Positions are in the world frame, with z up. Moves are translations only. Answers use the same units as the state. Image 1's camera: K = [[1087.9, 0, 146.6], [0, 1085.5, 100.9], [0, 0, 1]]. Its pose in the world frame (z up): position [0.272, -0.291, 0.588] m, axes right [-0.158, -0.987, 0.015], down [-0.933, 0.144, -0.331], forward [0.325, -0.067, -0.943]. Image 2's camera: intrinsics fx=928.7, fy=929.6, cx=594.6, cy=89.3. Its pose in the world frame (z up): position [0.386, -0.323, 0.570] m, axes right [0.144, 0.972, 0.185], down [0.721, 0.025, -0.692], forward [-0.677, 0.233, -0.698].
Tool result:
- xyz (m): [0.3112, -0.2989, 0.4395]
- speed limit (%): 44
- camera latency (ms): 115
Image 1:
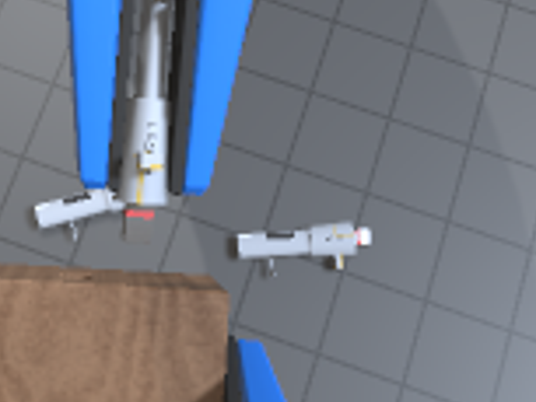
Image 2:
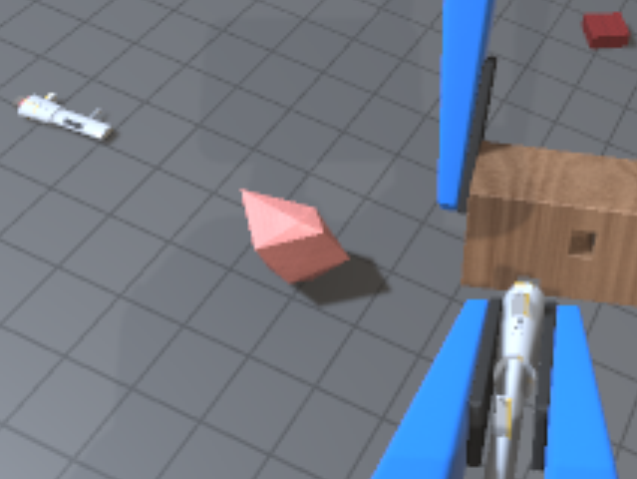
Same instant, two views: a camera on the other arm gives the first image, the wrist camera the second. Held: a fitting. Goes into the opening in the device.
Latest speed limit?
44%
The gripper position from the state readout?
[0.3112, -0.2989, 0.4395]
